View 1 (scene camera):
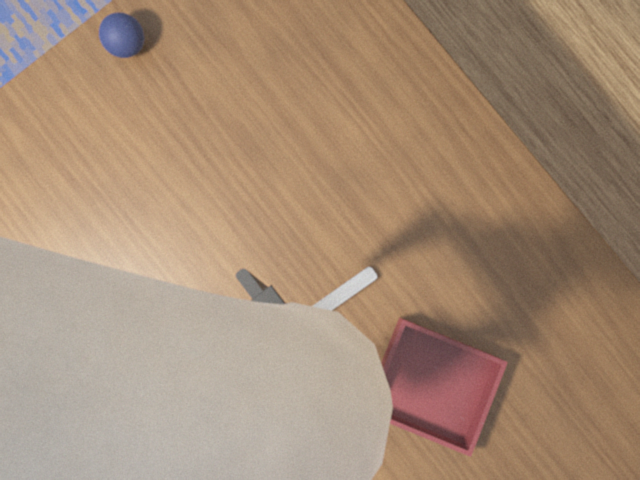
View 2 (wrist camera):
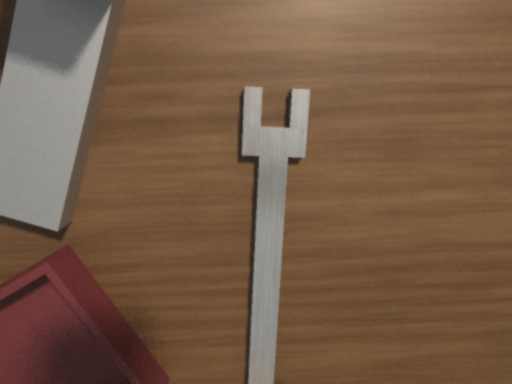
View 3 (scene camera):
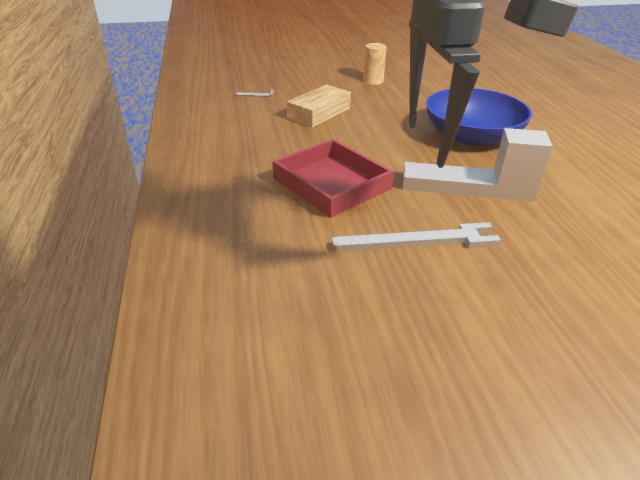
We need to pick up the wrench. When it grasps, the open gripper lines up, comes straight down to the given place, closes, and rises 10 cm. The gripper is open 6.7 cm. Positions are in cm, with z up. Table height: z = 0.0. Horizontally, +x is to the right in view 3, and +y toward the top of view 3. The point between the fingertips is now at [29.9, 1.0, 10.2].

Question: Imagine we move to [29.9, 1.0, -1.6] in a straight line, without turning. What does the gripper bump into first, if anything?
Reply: The table
